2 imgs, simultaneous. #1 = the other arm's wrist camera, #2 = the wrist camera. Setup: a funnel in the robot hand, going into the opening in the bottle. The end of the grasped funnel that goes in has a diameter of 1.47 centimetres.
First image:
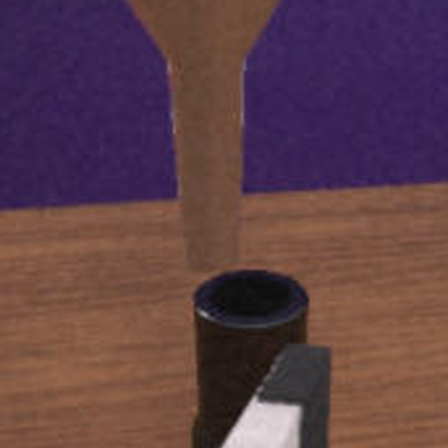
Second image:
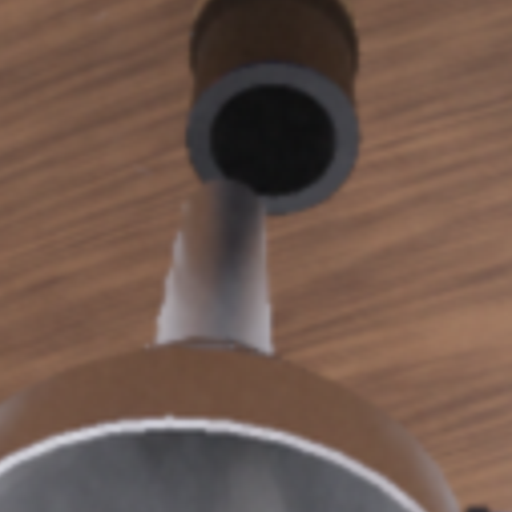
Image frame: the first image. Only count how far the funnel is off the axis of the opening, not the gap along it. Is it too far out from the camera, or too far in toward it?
Too far in toward the camera, 5 mm.
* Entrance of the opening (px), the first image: [251, 295]
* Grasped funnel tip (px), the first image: [212, 260]
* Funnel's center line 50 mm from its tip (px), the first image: [204, 23]
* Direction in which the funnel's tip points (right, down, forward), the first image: [-0.04, 0.85, 0.52]
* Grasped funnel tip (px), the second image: [223, 215]
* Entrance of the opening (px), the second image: [272, 141]
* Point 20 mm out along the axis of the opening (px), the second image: [271, 200]
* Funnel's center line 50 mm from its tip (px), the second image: [207, 420]
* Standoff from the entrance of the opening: 12 mm
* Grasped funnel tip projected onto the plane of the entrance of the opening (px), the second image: [226, 180]
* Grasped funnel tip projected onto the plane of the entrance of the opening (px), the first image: [213, 307]
